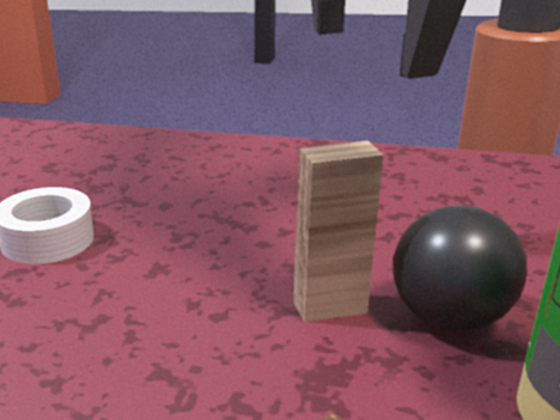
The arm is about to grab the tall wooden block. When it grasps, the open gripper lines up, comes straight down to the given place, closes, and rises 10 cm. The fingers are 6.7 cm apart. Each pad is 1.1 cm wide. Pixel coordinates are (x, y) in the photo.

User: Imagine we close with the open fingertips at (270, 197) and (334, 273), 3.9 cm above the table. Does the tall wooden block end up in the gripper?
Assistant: Yes.
